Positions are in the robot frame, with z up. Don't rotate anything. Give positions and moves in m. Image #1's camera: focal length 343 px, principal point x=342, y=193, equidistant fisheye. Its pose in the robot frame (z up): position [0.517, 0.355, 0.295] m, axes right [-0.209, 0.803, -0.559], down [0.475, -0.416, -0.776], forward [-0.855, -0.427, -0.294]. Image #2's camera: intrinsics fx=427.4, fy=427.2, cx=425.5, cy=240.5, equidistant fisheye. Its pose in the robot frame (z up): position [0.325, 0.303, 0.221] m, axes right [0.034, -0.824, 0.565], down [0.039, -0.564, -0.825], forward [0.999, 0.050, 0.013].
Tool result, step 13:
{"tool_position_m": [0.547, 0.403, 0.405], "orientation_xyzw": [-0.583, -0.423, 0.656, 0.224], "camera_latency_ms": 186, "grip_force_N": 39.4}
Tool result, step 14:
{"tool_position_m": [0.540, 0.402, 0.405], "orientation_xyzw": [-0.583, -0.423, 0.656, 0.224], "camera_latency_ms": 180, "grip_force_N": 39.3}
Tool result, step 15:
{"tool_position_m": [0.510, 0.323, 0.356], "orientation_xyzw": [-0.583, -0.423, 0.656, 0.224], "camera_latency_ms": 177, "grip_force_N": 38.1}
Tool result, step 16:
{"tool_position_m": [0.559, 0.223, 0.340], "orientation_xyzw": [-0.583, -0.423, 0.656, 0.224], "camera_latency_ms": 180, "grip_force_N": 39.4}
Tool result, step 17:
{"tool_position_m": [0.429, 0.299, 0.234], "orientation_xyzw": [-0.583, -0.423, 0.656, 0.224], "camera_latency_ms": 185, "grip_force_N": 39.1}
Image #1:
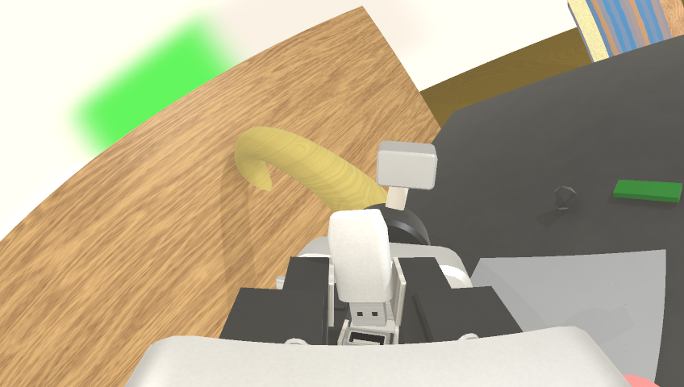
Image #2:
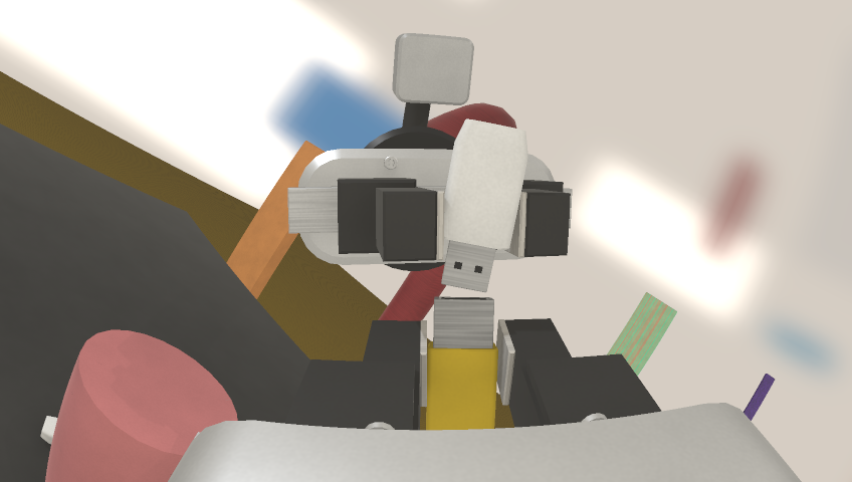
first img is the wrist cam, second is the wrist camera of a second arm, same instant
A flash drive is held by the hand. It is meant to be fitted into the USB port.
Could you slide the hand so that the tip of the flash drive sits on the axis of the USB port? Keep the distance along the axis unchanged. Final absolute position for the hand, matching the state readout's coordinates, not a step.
[0.434, 0.299, 0.234]
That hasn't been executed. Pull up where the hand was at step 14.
[0.540, 0.402, 0.405]
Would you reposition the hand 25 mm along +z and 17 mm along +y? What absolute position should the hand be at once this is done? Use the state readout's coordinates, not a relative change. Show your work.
Now at [0.429, 0.299, 0.234]
Move by [0.000, 0.017, 0.025]
x: 0.429 + 0.000 = 0.429
y: 0.299 + 0.017 = 0.316
z: 0.234 + 0.025 = 0.259
Final answer: [0.429, 0.316, 0.259]
